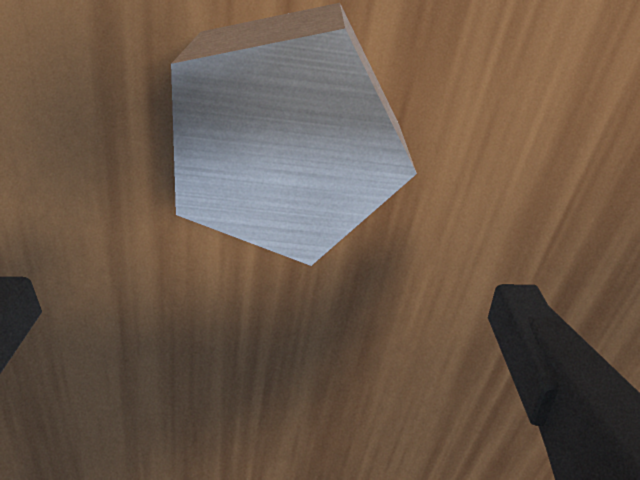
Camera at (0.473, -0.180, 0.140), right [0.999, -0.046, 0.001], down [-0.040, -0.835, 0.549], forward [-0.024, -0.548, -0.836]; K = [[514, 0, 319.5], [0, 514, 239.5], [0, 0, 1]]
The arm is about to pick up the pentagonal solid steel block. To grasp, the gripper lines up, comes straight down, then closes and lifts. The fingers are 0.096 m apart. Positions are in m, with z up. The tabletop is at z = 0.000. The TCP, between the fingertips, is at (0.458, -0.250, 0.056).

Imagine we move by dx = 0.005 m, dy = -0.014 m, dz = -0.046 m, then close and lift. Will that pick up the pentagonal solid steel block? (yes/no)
no

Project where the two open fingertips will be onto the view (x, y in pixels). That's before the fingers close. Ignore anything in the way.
(141, 234) and (460, 239)

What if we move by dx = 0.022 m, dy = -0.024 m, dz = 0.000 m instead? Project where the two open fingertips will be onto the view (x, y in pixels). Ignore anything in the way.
(163, 371) and (568, 376)

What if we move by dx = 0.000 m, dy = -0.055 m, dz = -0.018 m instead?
(129, 398) and (449, 402)

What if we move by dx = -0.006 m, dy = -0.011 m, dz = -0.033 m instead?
(82, 250) and (429, 256)
